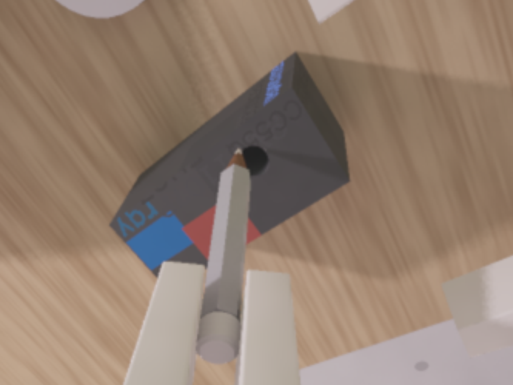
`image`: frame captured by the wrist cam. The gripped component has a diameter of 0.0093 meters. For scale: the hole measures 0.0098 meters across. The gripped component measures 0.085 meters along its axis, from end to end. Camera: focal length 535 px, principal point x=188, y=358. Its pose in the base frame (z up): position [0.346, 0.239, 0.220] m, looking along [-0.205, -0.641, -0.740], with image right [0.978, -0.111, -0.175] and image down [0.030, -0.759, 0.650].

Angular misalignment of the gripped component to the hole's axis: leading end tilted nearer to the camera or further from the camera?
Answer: nearer
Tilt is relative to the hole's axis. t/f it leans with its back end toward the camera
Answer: false
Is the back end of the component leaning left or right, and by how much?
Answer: Right, 5°
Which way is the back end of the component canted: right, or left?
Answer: It's canted right.
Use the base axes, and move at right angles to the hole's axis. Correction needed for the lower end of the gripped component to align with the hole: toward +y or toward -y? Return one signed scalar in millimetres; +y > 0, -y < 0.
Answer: -5.3
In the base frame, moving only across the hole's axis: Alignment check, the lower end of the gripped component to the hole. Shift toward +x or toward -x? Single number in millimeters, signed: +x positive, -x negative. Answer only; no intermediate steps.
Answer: 3.9
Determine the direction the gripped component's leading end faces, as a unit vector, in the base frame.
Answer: [-0.04, 0.14, -0.99]
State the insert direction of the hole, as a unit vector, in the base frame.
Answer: [0.00, 0.00, -1.00]
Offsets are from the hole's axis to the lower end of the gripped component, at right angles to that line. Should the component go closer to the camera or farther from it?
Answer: Farther
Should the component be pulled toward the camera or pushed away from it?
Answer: pushed
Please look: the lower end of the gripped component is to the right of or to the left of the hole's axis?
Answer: left
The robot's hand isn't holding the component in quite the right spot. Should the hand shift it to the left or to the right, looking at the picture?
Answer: It should shift it to the right.
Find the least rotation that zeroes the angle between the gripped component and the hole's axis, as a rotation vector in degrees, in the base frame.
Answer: [-8, -2, 0]
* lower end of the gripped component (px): x=239, y=150
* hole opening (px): x=253, y=161
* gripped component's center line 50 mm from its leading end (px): x=228, y=249
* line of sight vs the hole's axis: 21 degrees
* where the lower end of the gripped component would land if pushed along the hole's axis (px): x=240, y=145
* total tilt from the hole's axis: 8 degrees
